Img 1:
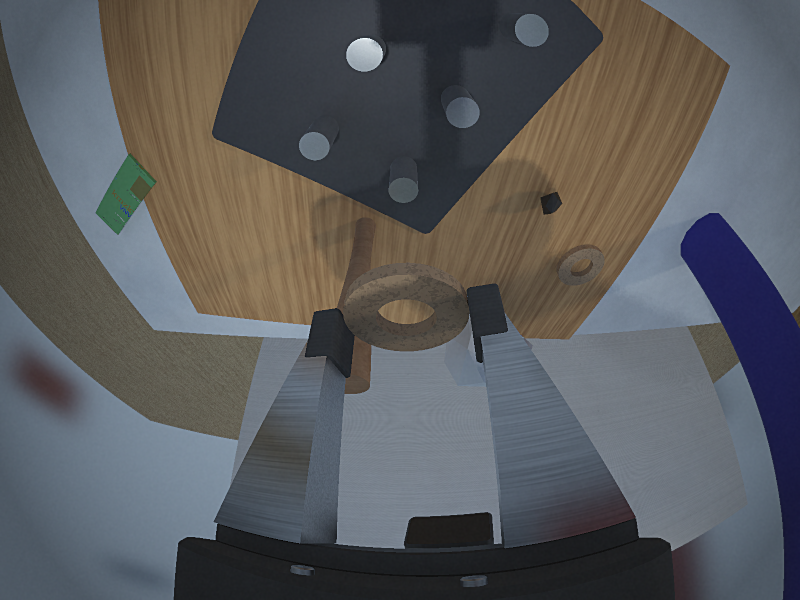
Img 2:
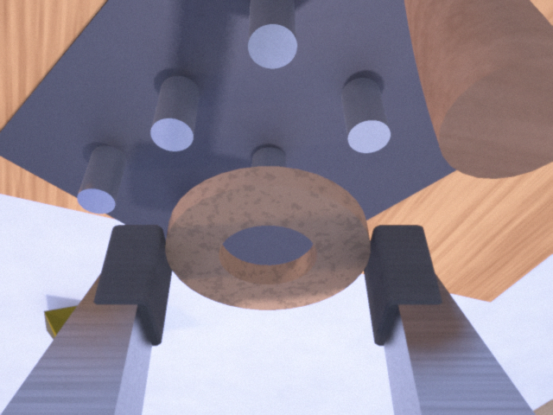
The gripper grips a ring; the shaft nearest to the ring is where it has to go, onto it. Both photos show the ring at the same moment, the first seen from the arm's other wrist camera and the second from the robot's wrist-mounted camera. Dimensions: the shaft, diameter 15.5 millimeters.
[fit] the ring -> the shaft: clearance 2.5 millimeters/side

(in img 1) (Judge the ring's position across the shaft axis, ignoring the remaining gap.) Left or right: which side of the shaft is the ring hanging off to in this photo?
right

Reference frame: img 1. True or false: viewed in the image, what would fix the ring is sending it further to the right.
False

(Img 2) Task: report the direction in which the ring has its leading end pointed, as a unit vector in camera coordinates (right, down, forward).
[0.00, -0.75, 0.67]

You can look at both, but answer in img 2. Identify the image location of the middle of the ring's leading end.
[267, 237]

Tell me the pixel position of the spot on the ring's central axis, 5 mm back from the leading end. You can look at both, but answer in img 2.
[267, 255]

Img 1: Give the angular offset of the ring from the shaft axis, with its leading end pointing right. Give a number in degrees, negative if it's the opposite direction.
0

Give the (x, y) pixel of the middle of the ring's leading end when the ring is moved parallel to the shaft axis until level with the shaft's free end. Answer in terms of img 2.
[267, 46]

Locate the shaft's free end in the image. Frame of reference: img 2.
[272, 47]

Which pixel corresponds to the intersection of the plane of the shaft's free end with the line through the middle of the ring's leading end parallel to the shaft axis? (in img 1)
[406, 190]

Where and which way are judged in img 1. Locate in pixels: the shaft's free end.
[403, 190]

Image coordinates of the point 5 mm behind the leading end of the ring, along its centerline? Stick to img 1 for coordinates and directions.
[406, 318]

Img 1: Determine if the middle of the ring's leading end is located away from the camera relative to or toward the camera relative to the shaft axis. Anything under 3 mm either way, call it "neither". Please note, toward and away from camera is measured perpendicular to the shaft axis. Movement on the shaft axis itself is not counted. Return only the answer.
neither

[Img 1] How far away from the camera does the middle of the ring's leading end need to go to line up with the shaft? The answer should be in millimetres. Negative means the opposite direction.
0

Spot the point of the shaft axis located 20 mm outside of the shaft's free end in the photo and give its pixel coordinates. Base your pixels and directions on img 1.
[403, 212]

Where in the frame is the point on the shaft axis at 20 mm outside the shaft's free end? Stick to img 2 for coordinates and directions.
[272, 84]

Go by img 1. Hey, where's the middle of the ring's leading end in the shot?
[406, 306]

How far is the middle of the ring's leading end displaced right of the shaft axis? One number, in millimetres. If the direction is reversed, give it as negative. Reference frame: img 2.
-1
